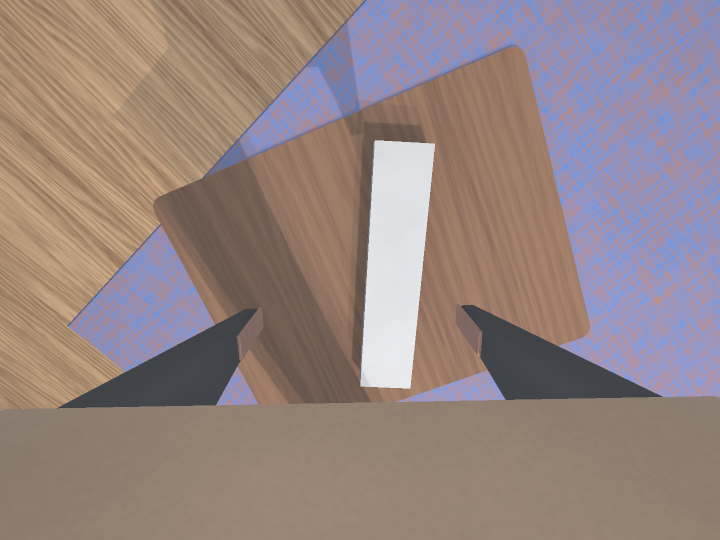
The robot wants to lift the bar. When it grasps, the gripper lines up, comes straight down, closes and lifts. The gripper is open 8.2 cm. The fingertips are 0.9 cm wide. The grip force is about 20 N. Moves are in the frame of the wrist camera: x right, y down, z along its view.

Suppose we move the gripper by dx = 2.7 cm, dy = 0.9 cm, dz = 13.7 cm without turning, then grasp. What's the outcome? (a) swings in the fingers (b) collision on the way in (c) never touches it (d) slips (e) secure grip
e

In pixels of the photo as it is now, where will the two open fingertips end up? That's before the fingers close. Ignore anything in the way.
[342, 305] and [441, 303]

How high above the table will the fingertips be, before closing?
2.2 cm
